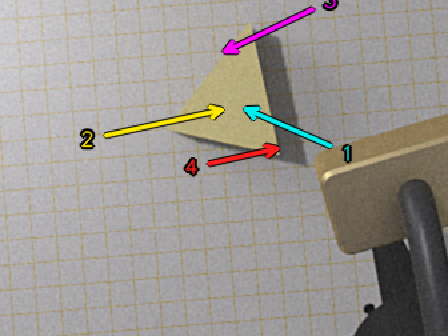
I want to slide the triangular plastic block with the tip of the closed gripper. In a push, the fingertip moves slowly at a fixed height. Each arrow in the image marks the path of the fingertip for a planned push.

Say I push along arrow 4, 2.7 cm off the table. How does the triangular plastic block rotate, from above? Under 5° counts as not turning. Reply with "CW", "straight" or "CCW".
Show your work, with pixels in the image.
The push goes from (209, 163) to (277, 148).
In the image, it goes mostly right.
The center of mass is at (233, 103).
The push's line passes below the center of mass.
Pushing right, below the center of mass, turns it counterclockwise.
Answer: CCW
